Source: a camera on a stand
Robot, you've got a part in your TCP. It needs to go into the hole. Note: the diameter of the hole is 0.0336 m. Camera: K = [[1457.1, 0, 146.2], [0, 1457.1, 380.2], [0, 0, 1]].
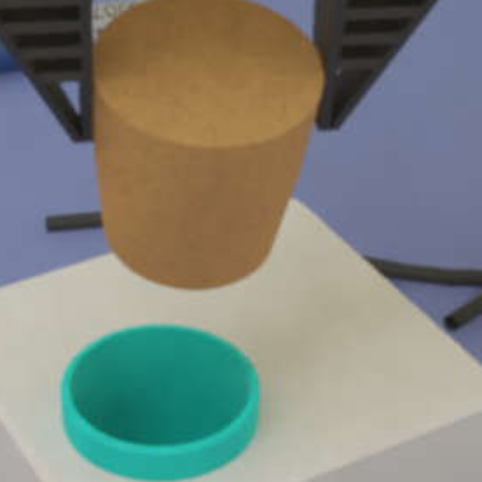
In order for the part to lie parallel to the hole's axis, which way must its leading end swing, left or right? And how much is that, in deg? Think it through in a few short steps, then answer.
Leading end at [189, 225]
30 mm back along its center line: [205, 88]
If it were straight, that would be at [191, 65]
The difference has a component of 13.5 px right
At about 6.51 px/mm, that's 13.5 / 6.51 = 2.1 mm
Its rear end leans asin(2.1 / 30) = 4° that way, so its leading end points left
Answer: 4° right
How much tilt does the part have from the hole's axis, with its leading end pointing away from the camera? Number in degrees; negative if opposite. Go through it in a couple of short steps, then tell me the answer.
If it were straight, the part would be seen about 56° from end-on
It's seen about 44° from end-on
Its rear end leans 56 - 44 = 12° towards the camera, so its leading end points away from the camera
Answer: 12
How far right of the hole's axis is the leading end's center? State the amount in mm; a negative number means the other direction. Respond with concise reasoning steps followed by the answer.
Leading end at [189, 225], hole at [160, 384]
Gap along the axis ≈ 35.4 mm
Pushed straight in, it lands at [187, 384]
Its miss has a component of 27.7 px right
Scale that way ≈ 5.42 px/mm
Offset = 27.7 / 5.42 = 5.1 mm
Answer: 5.1
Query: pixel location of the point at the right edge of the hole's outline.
[251, 384]
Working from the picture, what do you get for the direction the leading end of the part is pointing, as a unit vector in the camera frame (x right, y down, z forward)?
[-0.06, 0.61, 0.79]
